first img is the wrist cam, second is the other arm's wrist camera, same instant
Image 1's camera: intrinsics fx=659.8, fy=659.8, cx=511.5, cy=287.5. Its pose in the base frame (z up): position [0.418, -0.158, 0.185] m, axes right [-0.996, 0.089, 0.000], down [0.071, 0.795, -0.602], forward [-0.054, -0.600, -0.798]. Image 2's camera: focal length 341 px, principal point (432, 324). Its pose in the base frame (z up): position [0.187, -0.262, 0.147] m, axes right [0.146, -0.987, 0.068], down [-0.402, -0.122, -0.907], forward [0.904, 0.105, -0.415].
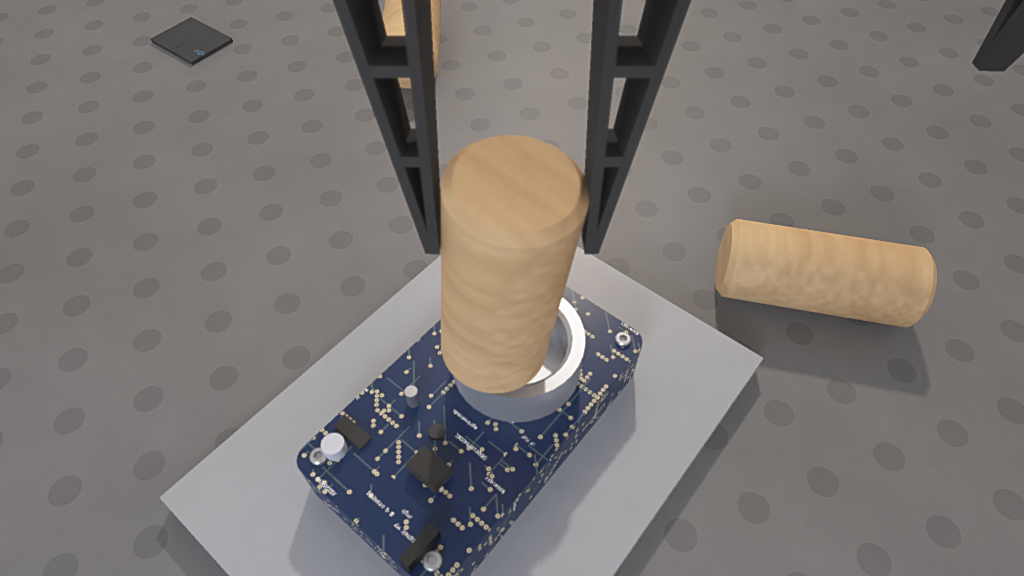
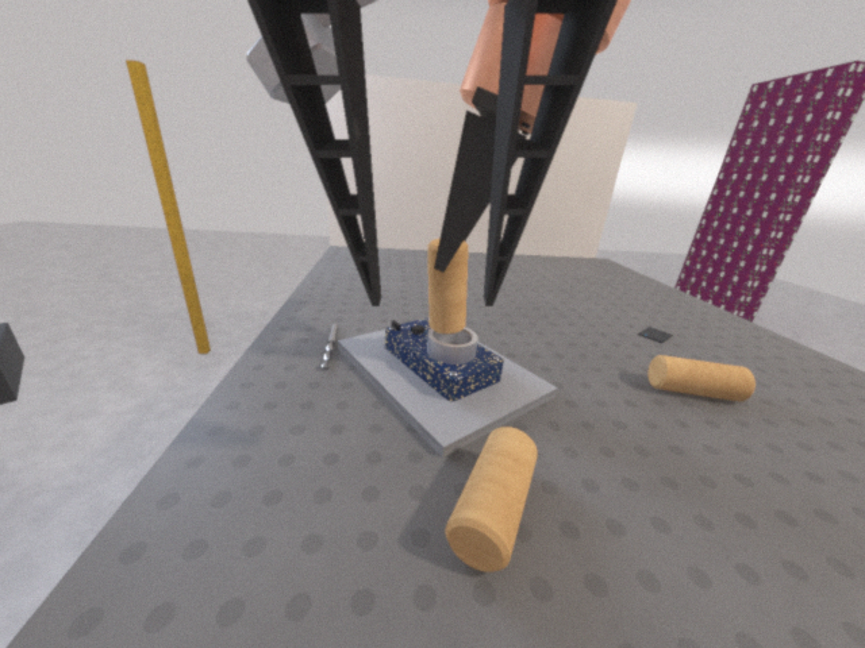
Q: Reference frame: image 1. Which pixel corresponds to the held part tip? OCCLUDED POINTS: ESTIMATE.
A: (493, 348)
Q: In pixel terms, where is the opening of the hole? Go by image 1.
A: (516, 336)
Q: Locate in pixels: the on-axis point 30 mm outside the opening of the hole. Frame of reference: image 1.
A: (517, 265)
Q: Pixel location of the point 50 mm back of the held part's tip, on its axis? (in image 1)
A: (510, 225)
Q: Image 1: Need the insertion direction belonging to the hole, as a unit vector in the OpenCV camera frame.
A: [0.00, 0.60, 0.80]
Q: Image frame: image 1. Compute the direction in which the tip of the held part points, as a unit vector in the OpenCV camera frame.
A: [-0.09, 0.55, 0.83]
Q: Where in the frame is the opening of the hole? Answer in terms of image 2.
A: (452, 335)
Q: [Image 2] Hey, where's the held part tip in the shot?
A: (447, 326)
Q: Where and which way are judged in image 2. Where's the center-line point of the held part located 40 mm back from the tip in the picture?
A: (447, 275)
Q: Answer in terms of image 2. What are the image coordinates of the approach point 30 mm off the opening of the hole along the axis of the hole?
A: (457, 295)
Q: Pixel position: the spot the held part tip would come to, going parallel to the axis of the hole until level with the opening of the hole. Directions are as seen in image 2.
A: (447, 330)
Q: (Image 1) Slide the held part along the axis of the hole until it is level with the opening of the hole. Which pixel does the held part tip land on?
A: (493, 354)
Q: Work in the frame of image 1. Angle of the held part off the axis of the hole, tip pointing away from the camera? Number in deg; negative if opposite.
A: 4
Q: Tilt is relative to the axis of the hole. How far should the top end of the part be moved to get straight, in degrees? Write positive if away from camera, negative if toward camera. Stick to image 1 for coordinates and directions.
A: +4°
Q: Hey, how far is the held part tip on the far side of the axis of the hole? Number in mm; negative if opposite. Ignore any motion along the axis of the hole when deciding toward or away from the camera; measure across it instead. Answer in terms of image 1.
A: -5.4
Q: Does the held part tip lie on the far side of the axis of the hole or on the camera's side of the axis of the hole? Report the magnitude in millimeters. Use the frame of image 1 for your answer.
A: Camera's side, 5.4 mm
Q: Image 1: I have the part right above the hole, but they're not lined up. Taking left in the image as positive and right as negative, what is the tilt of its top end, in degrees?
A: -5°
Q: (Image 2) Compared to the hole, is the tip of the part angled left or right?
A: Right.
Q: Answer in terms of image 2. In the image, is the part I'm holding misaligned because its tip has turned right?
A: Yes
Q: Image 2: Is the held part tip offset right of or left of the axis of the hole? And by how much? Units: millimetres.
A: Left, 4.6 mm
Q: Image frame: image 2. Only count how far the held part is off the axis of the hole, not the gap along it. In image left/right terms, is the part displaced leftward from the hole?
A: Yes
